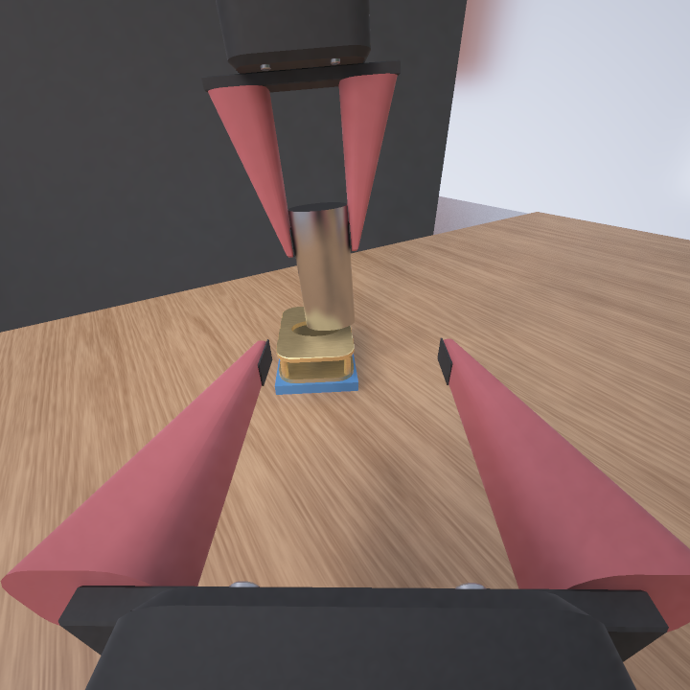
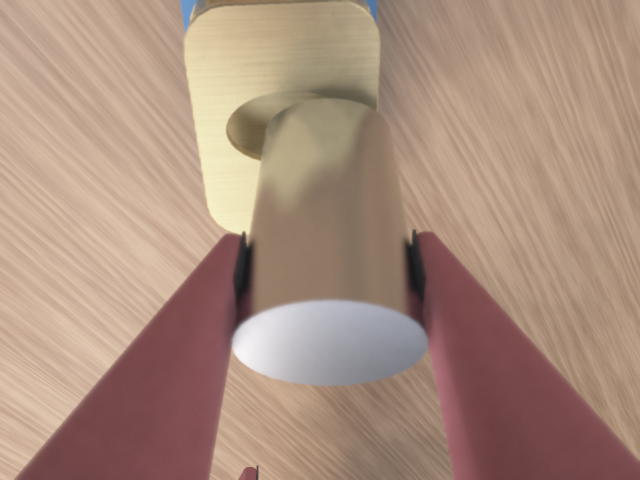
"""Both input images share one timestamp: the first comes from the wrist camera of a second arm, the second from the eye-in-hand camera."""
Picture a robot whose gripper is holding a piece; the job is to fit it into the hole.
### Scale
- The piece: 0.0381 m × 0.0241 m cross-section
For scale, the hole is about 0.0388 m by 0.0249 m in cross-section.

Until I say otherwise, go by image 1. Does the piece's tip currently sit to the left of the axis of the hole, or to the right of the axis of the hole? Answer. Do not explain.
Right
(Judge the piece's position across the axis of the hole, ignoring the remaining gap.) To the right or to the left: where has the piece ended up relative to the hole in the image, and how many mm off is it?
To the right, 11.6 mm
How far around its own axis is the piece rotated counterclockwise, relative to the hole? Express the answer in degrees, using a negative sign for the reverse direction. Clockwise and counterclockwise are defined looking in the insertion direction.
0
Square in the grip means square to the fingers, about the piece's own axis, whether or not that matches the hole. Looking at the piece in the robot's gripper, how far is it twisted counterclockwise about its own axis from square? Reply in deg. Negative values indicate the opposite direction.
0
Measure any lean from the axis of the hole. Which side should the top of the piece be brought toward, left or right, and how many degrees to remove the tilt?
Right, 4°
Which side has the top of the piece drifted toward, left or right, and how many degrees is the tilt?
Left, 4°
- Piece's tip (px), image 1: (330, 322)
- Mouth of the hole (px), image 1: (316, 327)
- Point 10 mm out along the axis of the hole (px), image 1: (315, 316)
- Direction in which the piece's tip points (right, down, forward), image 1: [0.07, 0.83, 0.55]
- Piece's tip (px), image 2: (327, 135)
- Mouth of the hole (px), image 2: (289, 129)
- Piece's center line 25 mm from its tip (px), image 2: (328, 179)
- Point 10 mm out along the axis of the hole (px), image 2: (290, 144)
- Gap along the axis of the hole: 4.7 mm
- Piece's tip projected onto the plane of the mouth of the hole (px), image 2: (326, 128)
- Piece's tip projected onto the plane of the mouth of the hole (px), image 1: (331, 327)
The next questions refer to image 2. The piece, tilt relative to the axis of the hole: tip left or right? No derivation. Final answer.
Right
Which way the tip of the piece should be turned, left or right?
It should be turned to the left.
